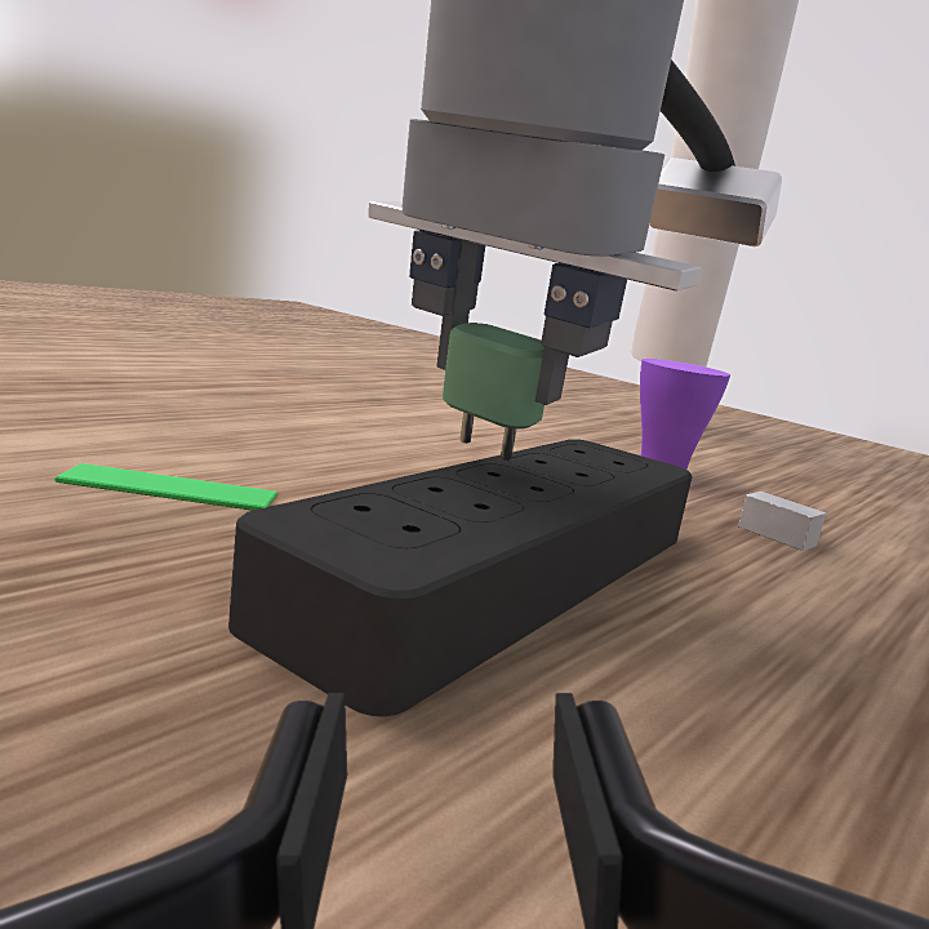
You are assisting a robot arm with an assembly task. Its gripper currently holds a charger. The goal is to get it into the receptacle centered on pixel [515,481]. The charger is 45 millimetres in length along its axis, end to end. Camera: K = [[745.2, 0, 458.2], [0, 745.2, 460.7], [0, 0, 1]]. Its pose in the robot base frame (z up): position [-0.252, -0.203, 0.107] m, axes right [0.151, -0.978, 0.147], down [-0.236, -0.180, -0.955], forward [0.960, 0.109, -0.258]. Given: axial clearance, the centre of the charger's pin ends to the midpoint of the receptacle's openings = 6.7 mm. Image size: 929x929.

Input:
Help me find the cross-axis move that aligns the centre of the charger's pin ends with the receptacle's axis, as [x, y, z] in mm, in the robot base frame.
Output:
[-12.5, -13.7, 0.0]
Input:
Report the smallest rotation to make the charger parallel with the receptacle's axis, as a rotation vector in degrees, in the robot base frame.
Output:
[0, 10, 0]
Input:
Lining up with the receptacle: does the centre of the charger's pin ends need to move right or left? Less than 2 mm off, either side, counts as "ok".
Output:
Right
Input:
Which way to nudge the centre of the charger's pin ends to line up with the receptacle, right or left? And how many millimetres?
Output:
Right, 13.0 mm
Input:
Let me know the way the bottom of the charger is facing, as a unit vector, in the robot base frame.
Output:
[0.17, 0.01, -0.99]
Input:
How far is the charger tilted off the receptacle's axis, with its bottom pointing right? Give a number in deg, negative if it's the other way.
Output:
0
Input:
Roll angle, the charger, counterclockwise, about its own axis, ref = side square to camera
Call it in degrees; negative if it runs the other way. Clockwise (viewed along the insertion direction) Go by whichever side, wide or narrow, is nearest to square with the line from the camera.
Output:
-31
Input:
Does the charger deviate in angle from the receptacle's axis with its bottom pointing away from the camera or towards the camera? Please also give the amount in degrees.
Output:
Away, 10°
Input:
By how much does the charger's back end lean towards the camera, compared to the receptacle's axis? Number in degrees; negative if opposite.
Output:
10
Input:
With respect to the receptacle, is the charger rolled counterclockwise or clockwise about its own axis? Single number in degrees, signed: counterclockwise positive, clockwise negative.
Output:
1
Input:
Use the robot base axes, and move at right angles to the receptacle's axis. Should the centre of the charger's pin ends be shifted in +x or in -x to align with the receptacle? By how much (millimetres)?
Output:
-x, 12.5 mm
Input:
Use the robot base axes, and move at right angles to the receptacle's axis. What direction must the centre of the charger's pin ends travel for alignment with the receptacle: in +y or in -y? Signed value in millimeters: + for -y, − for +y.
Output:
13.7
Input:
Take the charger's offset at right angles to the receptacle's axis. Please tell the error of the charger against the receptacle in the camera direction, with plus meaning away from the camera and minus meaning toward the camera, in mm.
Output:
+13.2 mm
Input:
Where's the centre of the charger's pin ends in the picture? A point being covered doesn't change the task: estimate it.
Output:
(485, 449)
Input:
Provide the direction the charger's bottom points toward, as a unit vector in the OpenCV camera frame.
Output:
[-0.12, 0.90, 0.42]
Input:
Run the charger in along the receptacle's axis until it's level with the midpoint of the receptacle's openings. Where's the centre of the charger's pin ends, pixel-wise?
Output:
(482, 466)
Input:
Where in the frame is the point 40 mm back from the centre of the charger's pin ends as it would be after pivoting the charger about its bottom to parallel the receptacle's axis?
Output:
(502, 345)
